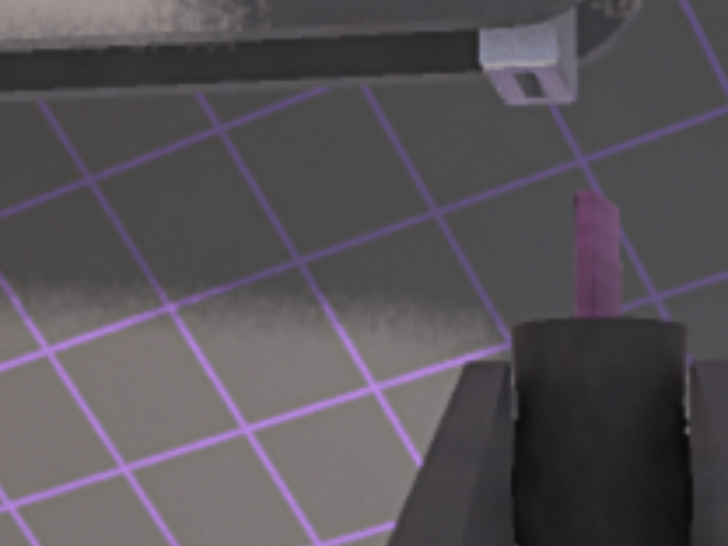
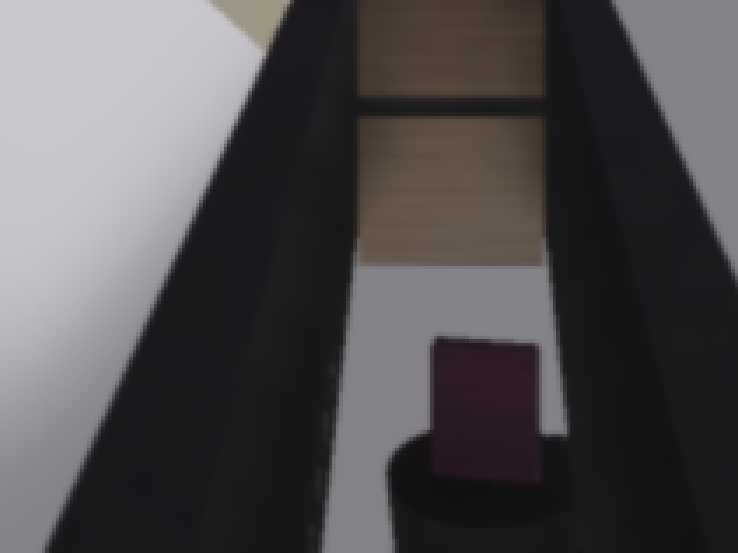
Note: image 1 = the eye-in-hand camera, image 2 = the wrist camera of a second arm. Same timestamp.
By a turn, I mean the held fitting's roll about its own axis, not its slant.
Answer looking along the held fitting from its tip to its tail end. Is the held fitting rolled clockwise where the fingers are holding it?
yes
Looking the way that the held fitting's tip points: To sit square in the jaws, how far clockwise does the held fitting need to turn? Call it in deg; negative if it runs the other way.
14.7
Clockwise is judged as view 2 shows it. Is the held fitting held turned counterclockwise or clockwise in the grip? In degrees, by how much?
clockwise, 14.7°
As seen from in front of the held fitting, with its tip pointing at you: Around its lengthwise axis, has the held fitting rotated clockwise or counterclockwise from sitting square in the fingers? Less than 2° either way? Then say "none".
clockwise
